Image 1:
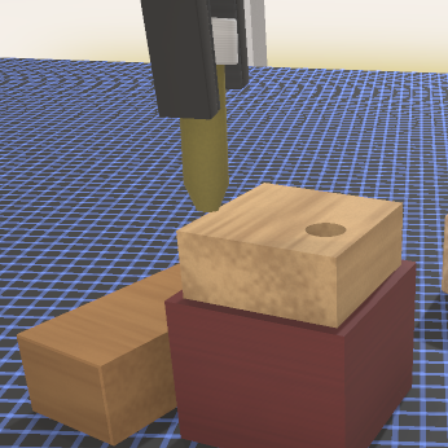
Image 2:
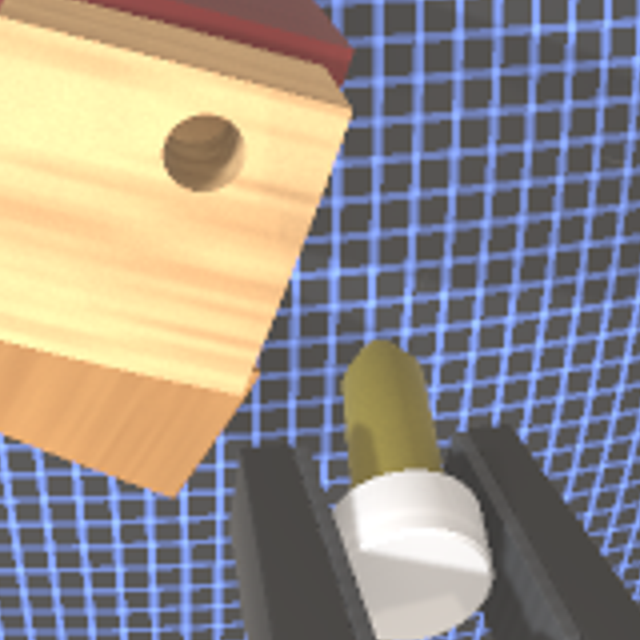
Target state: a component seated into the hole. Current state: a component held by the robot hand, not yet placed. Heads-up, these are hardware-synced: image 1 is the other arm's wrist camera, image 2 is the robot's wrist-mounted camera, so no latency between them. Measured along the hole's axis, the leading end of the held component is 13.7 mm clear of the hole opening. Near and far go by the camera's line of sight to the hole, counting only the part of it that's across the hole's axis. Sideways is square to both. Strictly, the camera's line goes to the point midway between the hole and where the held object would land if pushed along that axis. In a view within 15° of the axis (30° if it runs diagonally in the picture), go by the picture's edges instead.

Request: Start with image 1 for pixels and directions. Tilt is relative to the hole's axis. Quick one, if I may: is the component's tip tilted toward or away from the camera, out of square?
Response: Toward
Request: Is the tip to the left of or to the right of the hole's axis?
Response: Left
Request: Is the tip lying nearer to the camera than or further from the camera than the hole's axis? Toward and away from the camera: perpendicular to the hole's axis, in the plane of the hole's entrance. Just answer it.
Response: Nearer
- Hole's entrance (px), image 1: (325, 229)
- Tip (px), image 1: (207, 210)
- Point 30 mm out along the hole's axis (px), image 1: (323, 132)
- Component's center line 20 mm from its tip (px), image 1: (204, 135)
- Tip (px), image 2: (379, 355)
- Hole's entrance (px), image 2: (204, 153)
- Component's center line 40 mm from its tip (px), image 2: (404, 536)
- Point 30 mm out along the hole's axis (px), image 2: (223, 245)
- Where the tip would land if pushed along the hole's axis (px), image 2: (360, 310)
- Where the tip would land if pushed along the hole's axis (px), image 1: (211, 256)
